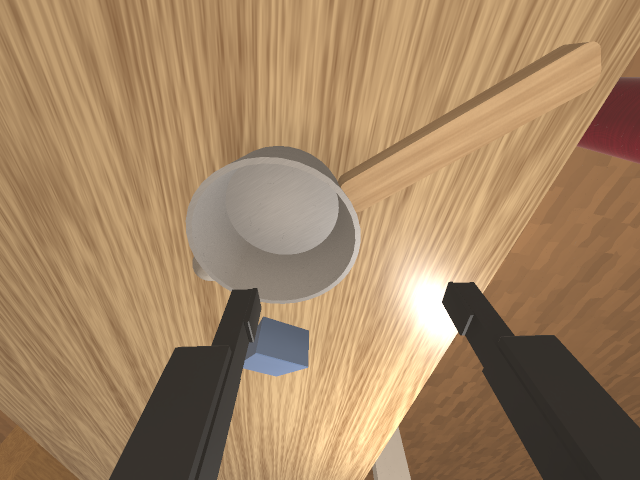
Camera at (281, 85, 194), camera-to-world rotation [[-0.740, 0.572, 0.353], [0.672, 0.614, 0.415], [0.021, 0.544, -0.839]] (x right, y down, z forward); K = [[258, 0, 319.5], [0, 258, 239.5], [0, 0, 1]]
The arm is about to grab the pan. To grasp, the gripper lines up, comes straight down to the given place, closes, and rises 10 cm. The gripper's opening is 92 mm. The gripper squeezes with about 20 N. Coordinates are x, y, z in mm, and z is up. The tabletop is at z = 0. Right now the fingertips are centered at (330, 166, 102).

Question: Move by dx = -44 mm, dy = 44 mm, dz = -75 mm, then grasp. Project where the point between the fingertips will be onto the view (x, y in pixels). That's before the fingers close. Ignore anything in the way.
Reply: (422, 224)

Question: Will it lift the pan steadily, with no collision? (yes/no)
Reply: no

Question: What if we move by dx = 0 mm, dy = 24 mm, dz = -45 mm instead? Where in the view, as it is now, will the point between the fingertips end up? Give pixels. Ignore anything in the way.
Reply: (365, 265)

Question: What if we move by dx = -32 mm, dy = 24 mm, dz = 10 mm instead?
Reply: (442, 302)

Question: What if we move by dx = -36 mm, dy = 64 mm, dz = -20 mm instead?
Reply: (458, 297)

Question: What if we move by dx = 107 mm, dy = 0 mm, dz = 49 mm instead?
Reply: (191, 478)

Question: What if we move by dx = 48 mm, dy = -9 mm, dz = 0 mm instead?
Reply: (273, 330)

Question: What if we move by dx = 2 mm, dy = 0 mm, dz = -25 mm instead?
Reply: (343, 265)

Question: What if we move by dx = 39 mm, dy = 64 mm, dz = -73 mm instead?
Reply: (352, 295)

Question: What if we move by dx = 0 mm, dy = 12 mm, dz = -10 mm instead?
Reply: (363, 292)
